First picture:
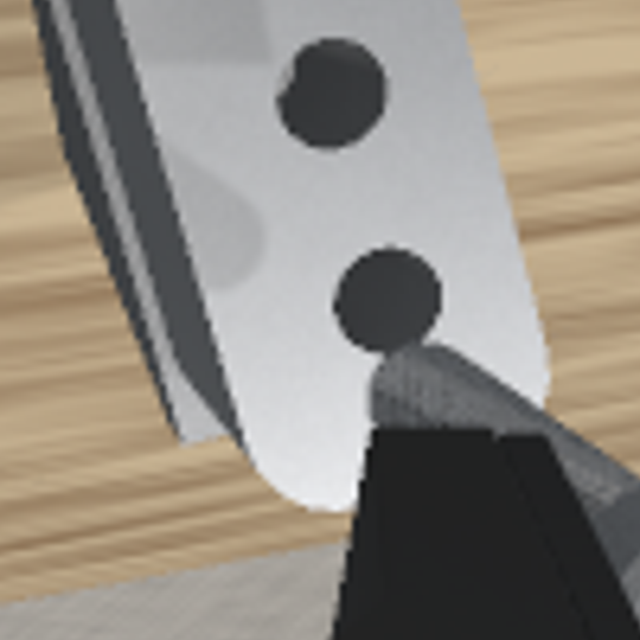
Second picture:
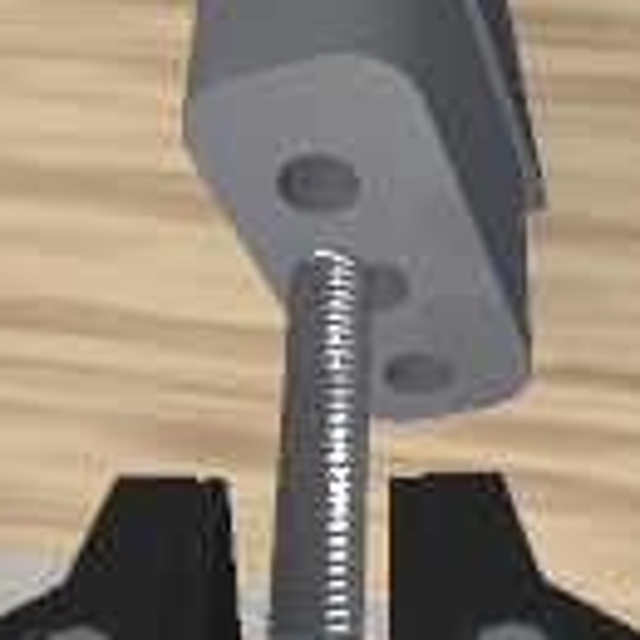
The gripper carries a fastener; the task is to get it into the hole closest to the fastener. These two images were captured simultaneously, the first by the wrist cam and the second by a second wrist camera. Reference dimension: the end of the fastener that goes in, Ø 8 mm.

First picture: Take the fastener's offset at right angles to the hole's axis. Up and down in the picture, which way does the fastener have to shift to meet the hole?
Up
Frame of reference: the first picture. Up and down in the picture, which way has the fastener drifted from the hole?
Down
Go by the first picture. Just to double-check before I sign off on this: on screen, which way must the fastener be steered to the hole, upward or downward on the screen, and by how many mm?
Upward, 3 mm
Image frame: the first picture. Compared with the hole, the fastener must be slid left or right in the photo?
Right
